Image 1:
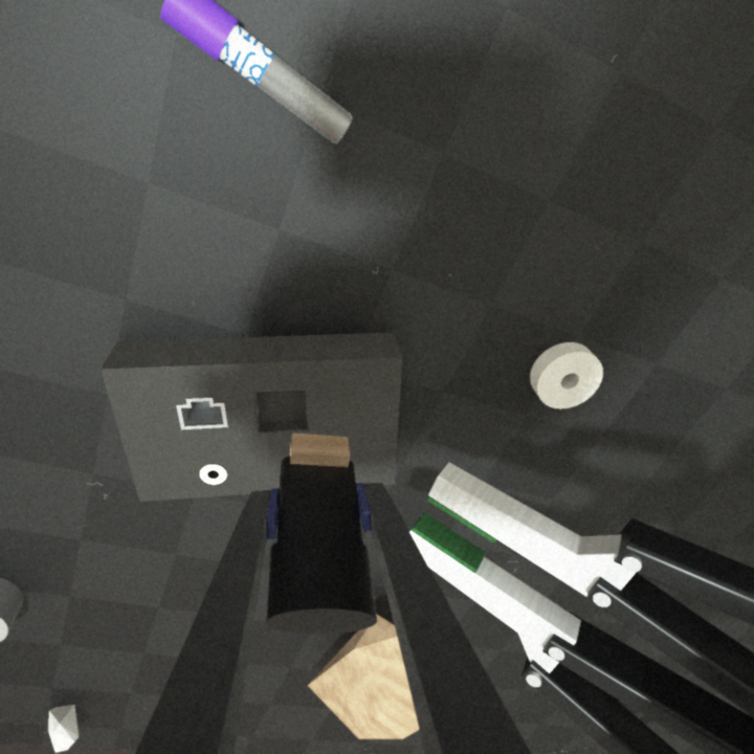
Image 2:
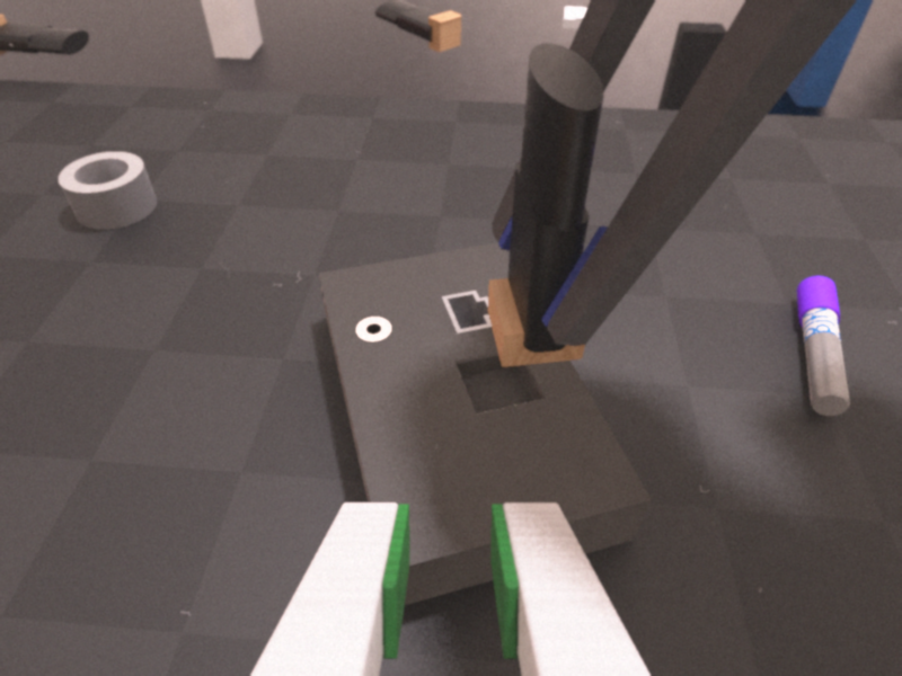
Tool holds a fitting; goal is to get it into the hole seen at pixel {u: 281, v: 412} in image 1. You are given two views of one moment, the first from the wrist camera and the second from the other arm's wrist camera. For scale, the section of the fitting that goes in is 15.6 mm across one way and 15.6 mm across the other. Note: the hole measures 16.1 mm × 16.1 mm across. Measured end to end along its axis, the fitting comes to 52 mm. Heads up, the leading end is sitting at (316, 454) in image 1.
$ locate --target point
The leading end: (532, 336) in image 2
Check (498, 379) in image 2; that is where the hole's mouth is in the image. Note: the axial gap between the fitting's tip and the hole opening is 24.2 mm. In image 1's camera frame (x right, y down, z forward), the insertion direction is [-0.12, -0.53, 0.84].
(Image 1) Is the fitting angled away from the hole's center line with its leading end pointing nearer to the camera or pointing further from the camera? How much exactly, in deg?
Nearer, 1°
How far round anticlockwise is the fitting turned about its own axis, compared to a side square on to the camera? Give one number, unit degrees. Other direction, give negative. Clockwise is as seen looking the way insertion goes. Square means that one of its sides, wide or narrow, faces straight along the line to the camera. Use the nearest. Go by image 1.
-9
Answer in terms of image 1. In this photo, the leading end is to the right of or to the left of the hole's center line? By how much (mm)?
Right, 11 mm
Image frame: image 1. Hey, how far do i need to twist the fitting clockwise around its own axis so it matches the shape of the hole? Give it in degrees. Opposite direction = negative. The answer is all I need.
-9
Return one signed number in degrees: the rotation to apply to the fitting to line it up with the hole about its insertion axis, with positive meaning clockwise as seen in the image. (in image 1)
-9
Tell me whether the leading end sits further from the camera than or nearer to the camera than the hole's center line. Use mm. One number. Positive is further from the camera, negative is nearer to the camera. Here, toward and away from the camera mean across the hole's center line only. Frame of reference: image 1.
-2
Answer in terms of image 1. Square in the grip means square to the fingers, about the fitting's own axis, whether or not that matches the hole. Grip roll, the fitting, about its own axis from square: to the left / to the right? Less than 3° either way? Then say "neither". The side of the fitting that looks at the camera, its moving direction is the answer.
Right
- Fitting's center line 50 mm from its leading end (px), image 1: (322, 614)
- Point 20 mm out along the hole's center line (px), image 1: (279, 452)
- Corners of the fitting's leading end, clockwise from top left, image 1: (293, 433), (346, 436), (338, 475), (288, 472)
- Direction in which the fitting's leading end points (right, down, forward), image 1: [-0.12, -0.55, 0.83]
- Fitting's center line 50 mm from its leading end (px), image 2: (563, 85)
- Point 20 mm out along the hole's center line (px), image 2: (504, 317)
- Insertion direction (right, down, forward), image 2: [-0.01, 0.70, 0.71]
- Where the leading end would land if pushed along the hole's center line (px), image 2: (521, 412)
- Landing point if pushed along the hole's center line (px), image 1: (314, 406)
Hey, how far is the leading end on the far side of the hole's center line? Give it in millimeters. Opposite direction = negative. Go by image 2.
-9
